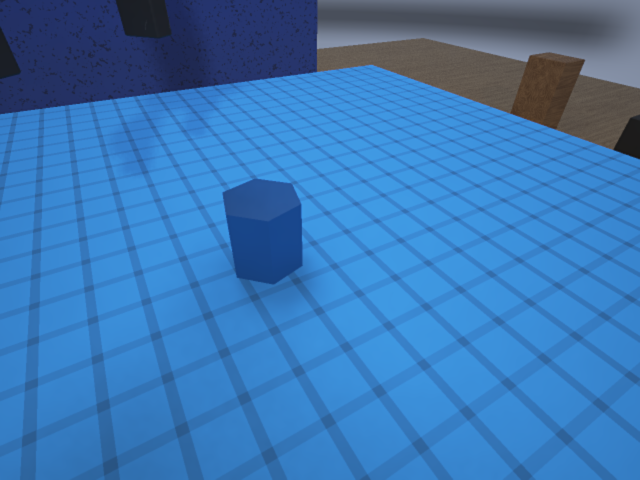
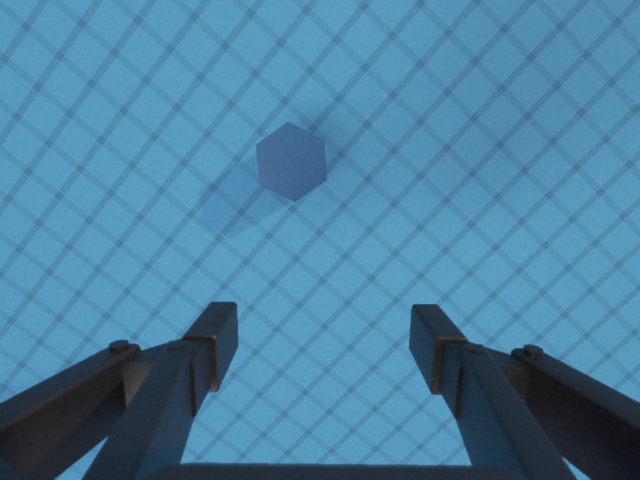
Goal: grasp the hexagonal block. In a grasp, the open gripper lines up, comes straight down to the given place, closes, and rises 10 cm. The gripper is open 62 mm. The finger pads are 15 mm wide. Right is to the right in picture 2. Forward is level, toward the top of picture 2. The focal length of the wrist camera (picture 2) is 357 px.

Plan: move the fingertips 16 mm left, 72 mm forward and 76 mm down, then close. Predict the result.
It's held firmly, and lifts cleanly.
